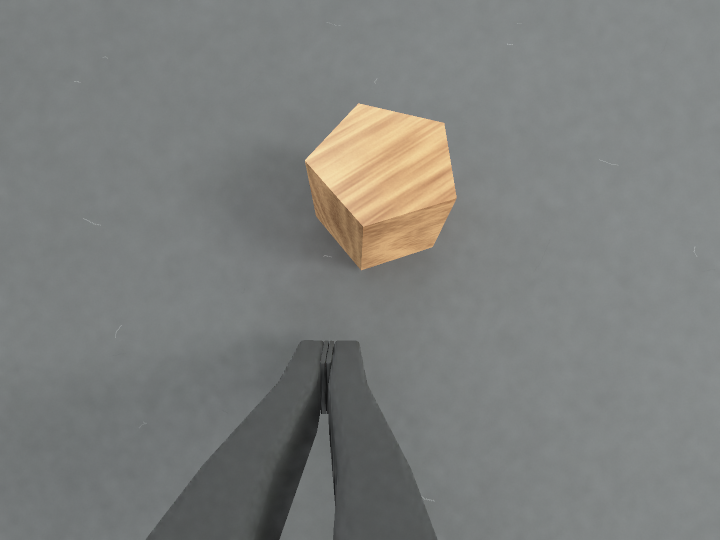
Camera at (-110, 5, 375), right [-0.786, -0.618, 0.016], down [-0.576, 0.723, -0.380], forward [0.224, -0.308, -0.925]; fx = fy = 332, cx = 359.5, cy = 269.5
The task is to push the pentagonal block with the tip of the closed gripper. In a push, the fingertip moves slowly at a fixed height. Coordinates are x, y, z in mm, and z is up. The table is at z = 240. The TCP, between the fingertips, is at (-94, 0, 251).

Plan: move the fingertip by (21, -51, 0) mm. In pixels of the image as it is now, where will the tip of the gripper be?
(369, 233)

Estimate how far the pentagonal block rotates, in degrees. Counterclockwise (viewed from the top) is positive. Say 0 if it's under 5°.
0
